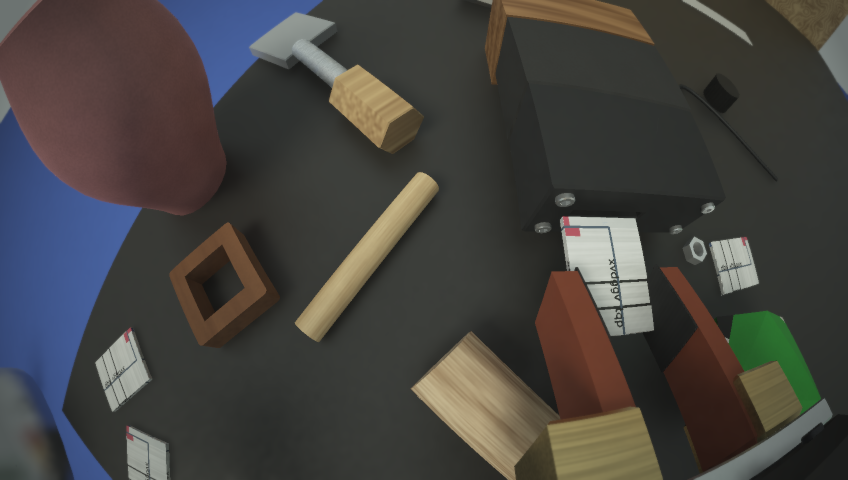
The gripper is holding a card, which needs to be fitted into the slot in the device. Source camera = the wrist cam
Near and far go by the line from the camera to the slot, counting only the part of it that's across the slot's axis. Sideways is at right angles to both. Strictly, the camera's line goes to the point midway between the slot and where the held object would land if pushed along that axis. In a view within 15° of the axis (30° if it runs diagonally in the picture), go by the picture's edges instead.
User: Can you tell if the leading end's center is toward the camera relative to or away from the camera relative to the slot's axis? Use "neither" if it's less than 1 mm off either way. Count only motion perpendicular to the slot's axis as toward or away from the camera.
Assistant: toward
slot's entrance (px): x=608, y=214
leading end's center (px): x=599, y=218
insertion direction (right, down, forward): [0.00, -0.94, 0.35]
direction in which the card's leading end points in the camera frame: [0.00, -0.94, 0.35]
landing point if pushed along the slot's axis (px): x=596, y=203
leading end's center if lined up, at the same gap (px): x=611, y=228
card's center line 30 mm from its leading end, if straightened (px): x=615, y=327
